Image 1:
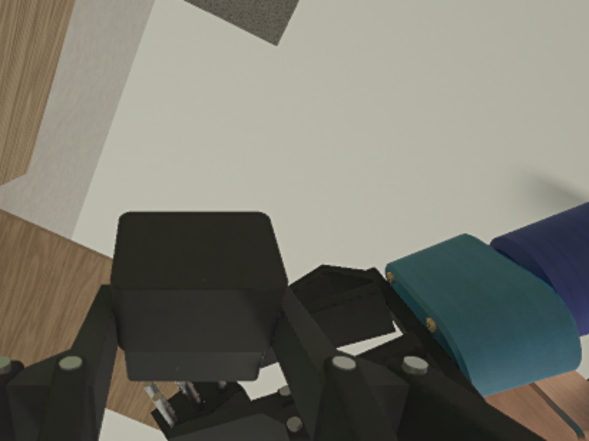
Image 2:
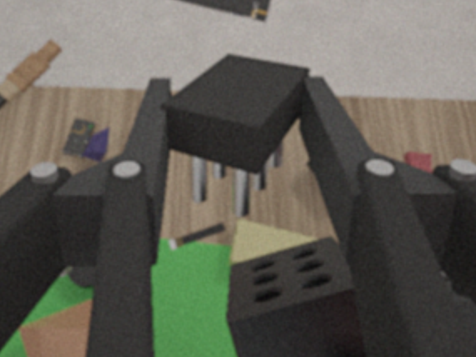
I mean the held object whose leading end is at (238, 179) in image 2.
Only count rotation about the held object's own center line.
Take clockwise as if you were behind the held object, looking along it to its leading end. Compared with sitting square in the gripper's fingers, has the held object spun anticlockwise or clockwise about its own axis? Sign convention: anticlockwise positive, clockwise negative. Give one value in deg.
-28

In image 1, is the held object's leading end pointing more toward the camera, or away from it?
toward
